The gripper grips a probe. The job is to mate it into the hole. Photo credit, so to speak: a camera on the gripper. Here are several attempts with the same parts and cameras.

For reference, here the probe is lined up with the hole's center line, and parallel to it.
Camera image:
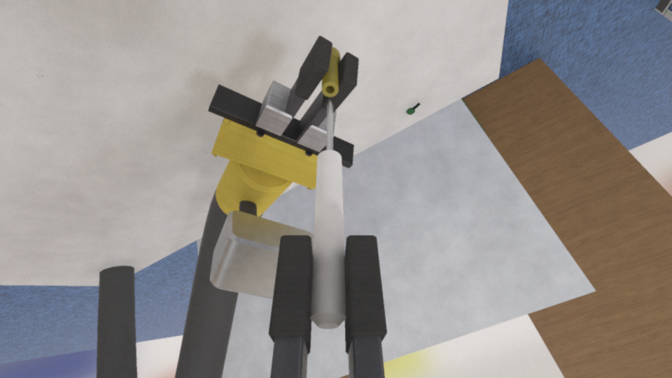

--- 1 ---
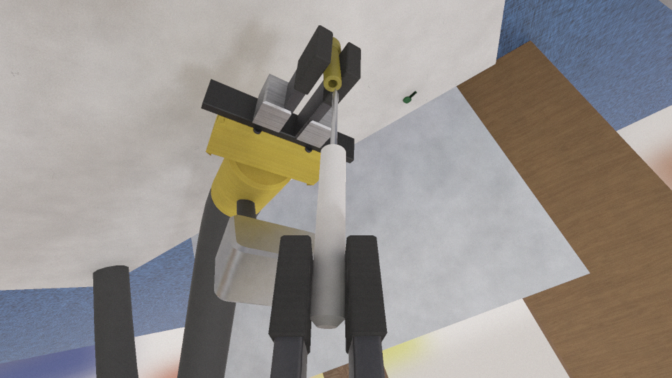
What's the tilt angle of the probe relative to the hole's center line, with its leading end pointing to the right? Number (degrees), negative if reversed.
4.2
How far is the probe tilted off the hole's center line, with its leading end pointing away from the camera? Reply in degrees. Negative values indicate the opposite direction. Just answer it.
-1.9
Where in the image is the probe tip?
(335, 88)

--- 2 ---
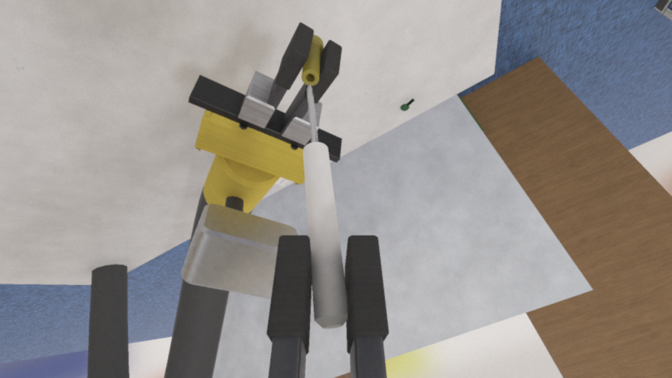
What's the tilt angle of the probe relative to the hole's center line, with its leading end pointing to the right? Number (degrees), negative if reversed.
-6.9
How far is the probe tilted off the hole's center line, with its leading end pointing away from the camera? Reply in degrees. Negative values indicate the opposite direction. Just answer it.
-5.6
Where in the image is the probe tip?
(309, 83)

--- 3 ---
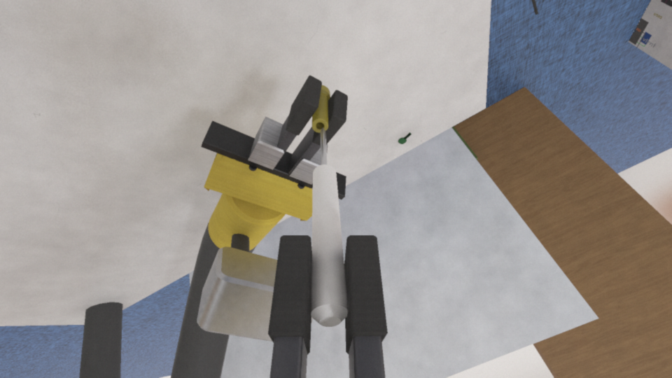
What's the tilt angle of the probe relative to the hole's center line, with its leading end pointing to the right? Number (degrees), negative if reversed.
-1.0
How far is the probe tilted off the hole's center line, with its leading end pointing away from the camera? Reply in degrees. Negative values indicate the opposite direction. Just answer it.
5.6
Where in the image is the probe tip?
(322, 127)

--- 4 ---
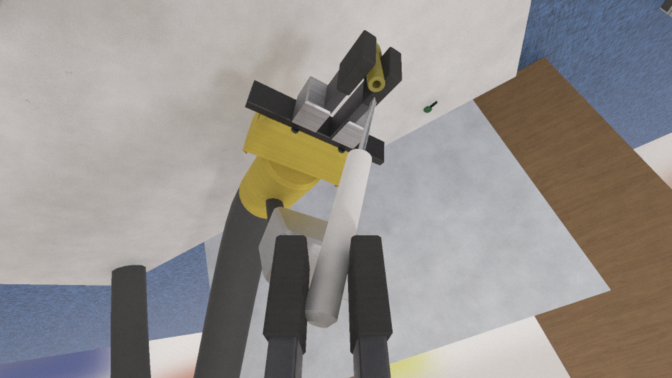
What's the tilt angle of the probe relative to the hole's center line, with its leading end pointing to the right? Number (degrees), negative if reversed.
13.7
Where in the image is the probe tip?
(374, 97)

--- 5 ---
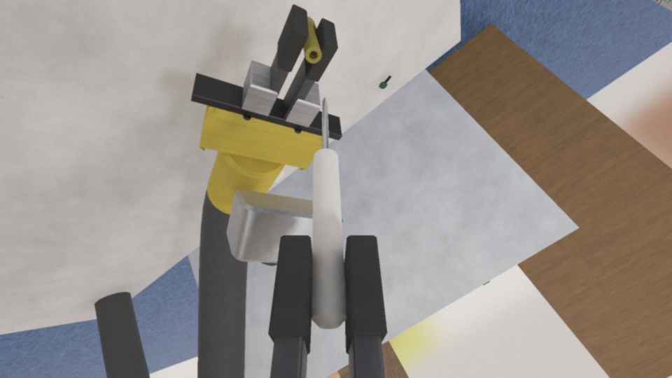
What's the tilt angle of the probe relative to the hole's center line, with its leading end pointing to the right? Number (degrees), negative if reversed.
8.4
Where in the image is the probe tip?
(324, 97)

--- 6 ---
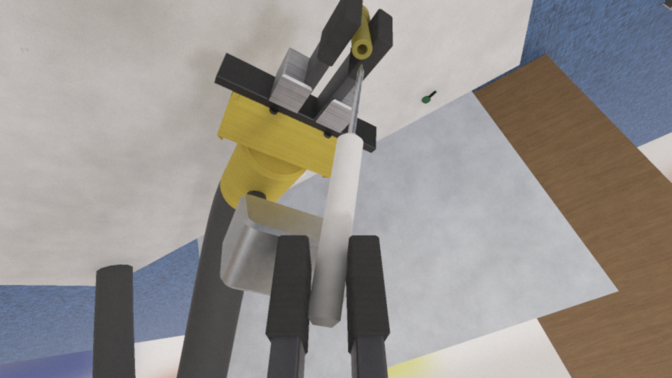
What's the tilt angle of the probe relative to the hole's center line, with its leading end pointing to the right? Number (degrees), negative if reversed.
11.4
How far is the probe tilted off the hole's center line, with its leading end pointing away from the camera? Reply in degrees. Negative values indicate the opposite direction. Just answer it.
-12.1
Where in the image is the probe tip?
(361, 64)
